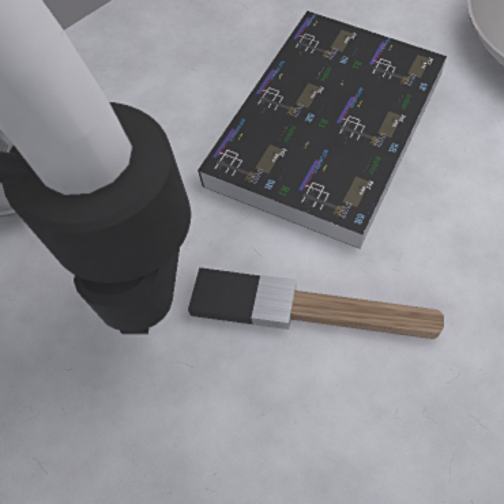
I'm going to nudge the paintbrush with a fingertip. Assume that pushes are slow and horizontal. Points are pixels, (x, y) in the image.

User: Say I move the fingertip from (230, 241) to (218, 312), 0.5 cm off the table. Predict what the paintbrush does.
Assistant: It slides, and turns counterclockwise by about 20° (seen from above).
